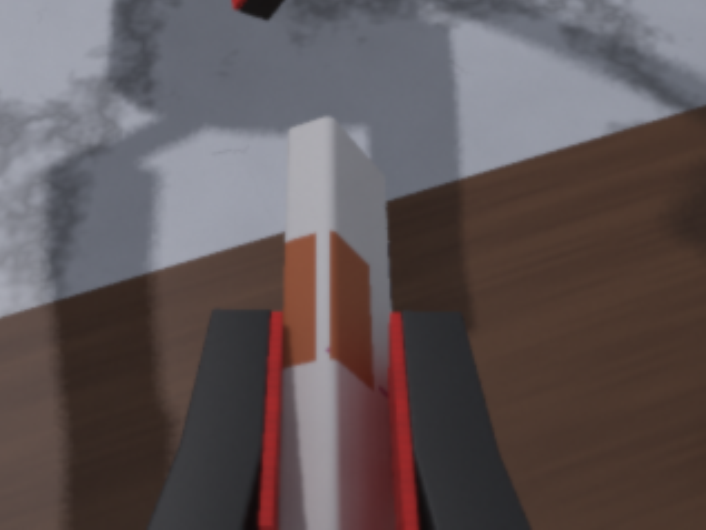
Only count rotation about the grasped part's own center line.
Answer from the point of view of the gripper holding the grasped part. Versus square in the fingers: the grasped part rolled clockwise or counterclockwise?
counterclockwise
